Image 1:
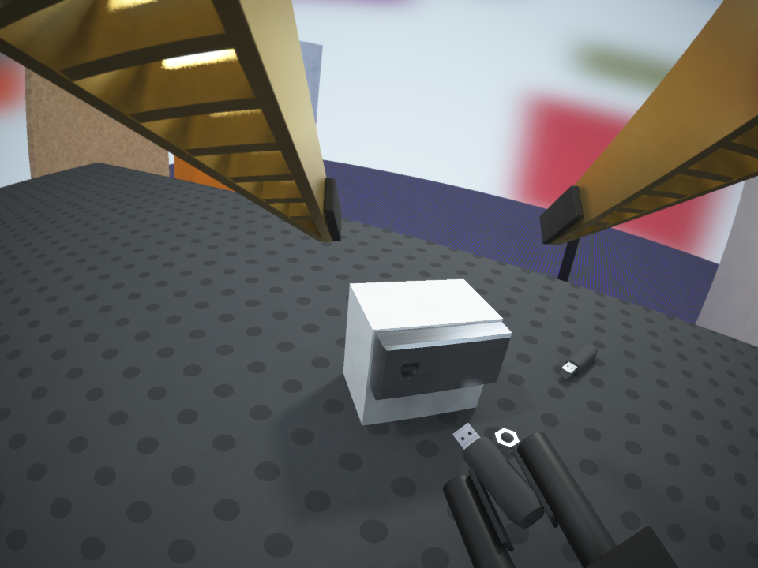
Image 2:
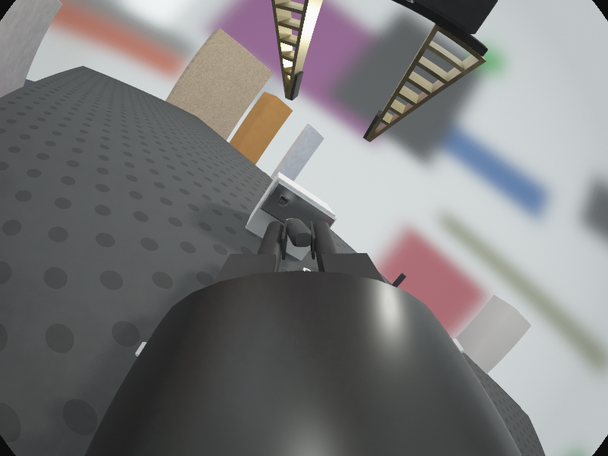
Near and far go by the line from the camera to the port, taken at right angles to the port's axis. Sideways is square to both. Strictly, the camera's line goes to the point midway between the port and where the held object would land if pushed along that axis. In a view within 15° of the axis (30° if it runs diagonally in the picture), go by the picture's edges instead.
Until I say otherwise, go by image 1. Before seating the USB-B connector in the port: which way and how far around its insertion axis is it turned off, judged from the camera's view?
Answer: counterclockwise 35°
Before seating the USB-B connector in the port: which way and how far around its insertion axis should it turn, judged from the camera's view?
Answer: clockwise 35°
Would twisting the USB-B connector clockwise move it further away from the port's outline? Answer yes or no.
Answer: No
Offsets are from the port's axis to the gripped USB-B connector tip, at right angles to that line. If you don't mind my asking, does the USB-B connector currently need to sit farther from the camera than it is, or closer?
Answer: closer
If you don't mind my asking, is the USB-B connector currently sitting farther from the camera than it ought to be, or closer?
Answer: farther
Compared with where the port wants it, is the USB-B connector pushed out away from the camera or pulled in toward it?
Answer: Pushed out
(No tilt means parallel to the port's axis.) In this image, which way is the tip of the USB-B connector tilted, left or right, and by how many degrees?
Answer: Left, 5 degrees
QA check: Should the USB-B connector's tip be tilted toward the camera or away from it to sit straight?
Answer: The tip should be tilted 8° toward the camera.
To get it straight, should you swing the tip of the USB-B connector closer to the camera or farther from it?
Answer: closer
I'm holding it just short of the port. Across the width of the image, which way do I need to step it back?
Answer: To the left.
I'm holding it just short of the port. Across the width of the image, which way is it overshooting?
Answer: To the right.
